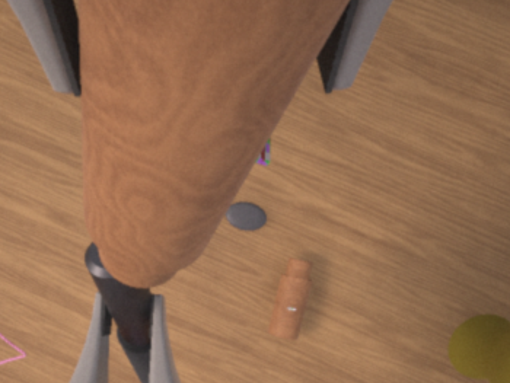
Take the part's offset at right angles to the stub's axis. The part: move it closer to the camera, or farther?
Farther
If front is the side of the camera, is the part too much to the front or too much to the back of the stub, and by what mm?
Too much to the front, 5.9 mm.
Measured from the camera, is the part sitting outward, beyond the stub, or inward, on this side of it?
Inward
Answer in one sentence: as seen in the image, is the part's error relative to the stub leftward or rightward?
Its error is rightward.
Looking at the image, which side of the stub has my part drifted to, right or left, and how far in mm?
Right, 8.6 mm
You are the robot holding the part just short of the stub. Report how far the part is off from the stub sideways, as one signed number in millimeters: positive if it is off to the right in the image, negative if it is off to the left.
+8.6 mm
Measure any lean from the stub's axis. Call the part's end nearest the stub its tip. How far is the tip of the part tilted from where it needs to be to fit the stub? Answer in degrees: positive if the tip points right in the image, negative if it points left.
-13°
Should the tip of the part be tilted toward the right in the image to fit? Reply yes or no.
yes
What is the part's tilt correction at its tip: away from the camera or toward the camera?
The tip needs 13° toward the camera.
